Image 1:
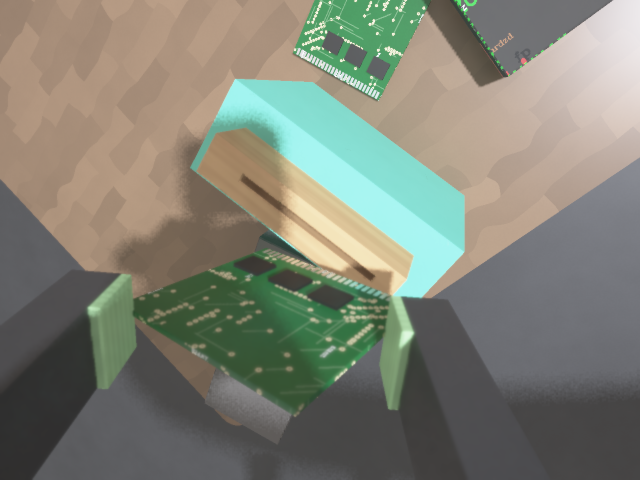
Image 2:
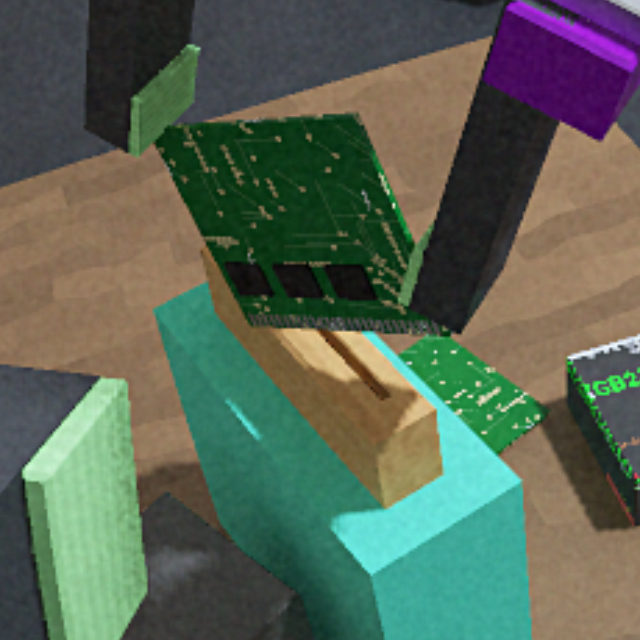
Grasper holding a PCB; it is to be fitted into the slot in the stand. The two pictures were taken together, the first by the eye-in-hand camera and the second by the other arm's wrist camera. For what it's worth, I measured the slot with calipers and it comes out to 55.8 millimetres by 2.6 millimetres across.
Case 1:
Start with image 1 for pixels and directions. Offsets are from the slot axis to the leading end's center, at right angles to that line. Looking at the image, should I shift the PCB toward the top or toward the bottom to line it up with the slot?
Shift it toward the top of the image.
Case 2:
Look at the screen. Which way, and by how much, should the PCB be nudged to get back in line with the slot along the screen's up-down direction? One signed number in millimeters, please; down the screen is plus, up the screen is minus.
-10.2 mm
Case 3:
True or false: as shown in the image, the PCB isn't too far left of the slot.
True
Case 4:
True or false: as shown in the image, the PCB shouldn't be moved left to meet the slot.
False
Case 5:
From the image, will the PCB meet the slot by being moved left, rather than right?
Yes
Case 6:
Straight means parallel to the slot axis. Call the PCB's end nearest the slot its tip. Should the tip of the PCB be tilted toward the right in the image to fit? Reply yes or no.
no
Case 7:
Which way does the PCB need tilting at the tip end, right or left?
Left
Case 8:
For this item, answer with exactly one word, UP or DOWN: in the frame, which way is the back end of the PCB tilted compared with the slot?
UP
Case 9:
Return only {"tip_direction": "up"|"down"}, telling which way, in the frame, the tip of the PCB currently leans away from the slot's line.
{"tip_direction": "down"}
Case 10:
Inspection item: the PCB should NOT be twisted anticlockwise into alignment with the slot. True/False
True
